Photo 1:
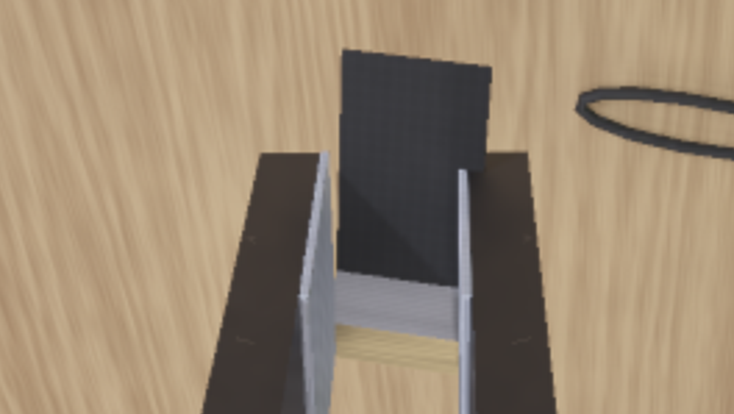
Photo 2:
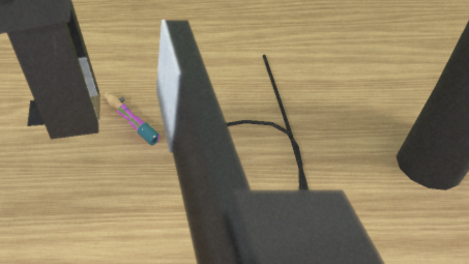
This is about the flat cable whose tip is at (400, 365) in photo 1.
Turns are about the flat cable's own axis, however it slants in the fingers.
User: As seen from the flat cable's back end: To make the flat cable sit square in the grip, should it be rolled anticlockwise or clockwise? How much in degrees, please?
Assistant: 11 deg anticlockwise
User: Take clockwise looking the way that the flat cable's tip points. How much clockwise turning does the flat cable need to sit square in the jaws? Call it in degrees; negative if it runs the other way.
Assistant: -11
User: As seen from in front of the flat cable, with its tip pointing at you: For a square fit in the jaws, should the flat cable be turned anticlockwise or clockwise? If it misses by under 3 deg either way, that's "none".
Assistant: Clockwise
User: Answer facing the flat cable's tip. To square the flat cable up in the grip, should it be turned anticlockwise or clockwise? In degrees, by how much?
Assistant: 11 deg clockwise
